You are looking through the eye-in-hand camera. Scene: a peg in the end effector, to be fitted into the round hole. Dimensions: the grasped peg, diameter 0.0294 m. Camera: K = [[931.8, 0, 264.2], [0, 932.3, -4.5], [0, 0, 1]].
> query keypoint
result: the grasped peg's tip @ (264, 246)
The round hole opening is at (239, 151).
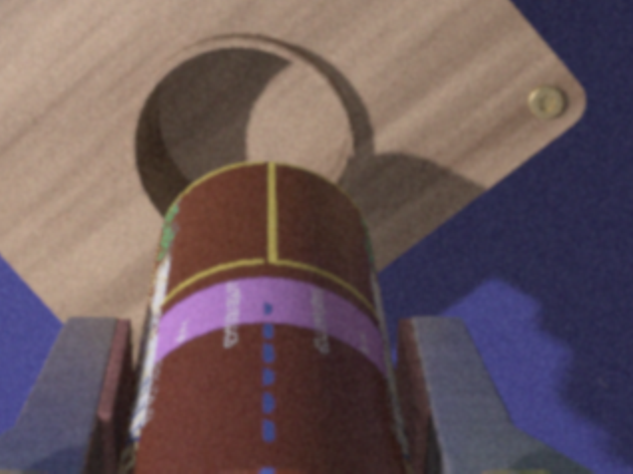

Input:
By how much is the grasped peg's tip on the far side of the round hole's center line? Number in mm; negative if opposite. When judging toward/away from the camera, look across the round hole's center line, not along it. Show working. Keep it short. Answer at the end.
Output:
Tip at (264, 246), round hole at (239, 151)
Gap along the axis ≈ 12.8 mm
Pushed straight in, it lands at (271, 211)
Its miss has a component of 48.4 px away from the camera
Scale that way ≈ 6.24 px/mm
Offset = 48.4 / 6.24 = 7.8 mm
So: +7.8
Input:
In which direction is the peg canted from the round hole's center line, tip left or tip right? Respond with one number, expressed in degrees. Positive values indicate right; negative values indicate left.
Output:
-7
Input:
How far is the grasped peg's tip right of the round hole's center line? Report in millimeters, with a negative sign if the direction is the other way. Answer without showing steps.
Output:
+7.1
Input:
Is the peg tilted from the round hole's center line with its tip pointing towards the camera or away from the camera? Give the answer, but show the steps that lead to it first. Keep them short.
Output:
If it were straight, the peg would be seen about 25° from end-on
It's seen about 35° from end-on
Its rear end leans 35 - 25 = 10° away from the camera, so its tip points towards the camera
So: towards
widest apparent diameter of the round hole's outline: 214 px
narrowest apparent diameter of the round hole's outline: 203 px
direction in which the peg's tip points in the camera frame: [0.00, -0.34, 0.94]
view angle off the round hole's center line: 20°
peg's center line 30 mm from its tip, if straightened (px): (240, 364)
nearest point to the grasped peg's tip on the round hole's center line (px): (229, 181)
